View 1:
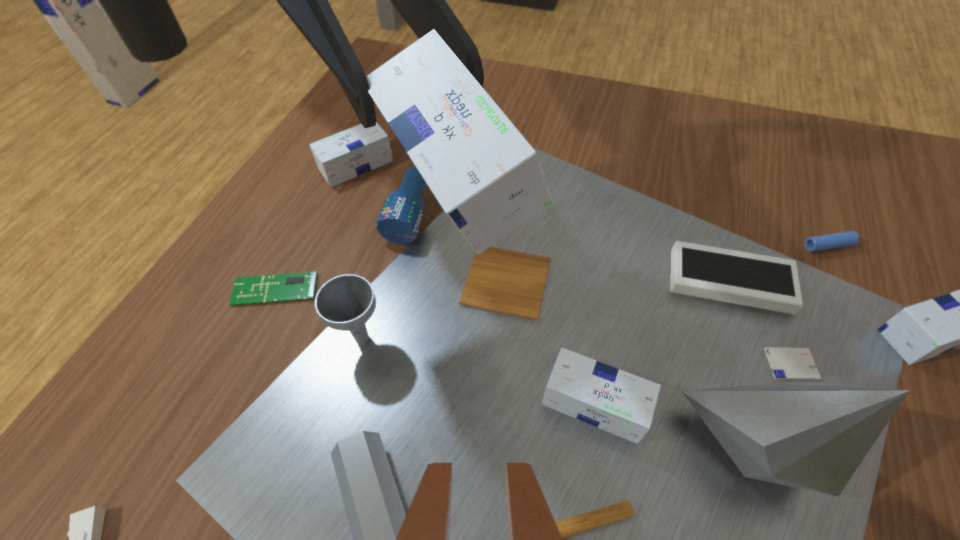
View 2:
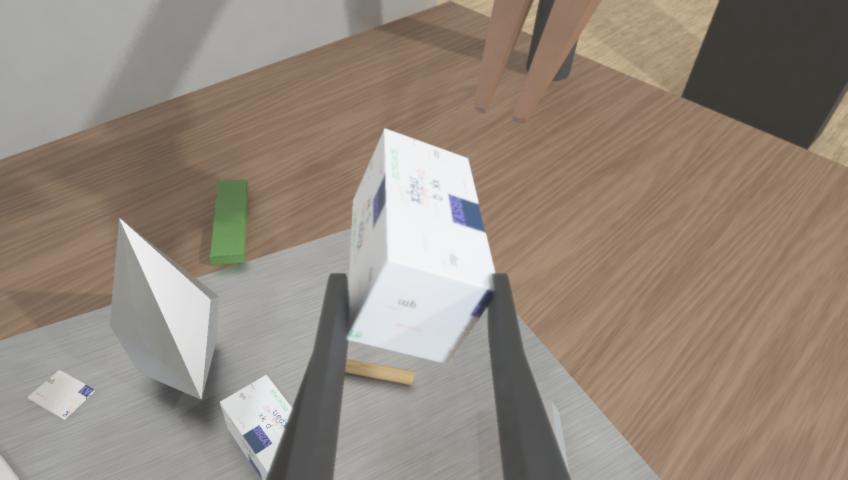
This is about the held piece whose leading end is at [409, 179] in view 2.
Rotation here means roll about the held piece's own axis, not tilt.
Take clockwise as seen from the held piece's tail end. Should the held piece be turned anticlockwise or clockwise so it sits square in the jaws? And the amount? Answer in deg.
Anticlockwise, 23°

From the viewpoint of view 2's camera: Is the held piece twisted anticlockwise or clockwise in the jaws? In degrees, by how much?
Clockwise, 23°
